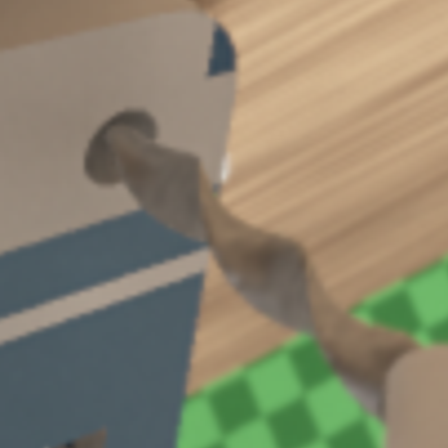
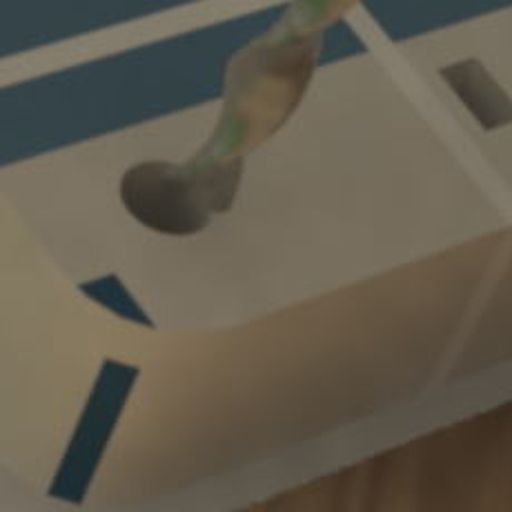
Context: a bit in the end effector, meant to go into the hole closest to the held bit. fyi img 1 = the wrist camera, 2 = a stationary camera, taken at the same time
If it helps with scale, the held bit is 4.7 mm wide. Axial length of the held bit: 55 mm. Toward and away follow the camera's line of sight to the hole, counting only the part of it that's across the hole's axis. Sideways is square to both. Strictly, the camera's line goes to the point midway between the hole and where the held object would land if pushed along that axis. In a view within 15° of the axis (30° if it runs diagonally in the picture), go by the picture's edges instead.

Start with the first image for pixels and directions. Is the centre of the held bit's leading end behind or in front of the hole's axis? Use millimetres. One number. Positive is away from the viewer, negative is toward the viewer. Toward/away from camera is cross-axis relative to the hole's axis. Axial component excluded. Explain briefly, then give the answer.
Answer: The first image: leading end at (128, 144), hole at (121, 147)
The second image: leading end at (195, 193), hole at (166, 197)
Let g be the gap along the axis, d the offset away from the first image's camera, and s the offset downward in the first image
s ≈ -0.4 mm
In the first image it looks 0.2 mm out along the axis: 0.74 g + 0.67 d = 0.2
In the second image it looks 1.4 mm across the axis (right is positive): -0.99 d - 0.11 s = 1.4
Solving: g = 1.5 mm, d = -1.4 mm
Final answer: -1.4

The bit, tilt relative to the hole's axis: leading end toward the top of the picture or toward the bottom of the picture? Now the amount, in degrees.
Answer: 0 degrees

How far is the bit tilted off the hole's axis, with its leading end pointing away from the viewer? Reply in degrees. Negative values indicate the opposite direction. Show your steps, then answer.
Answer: Leading end at (128, 144)
20 mm back along its center line: (298, 293)
If it were straight, that would be at (312, 310)
The difference has a component of 20.0 px toward the viewer
At about 9.88 px/mm, that's 20.0 / 9.88 = 2.0 mm
Its back end leans asin(2.0 / 20) = 6° that way, so its leading end points away from the viewer
Final answer: +6
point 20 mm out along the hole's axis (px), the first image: (301, 310)
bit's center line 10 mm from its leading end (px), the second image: (260, 88)
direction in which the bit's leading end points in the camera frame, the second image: [-0.48, 0.54, 0.69]
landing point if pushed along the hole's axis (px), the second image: (187, 210)
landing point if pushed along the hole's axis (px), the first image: (115, 133)

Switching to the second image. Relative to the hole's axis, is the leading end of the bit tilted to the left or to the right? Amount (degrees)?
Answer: 6 degrees left

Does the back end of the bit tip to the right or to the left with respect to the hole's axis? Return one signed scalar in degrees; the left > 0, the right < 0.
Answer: -6
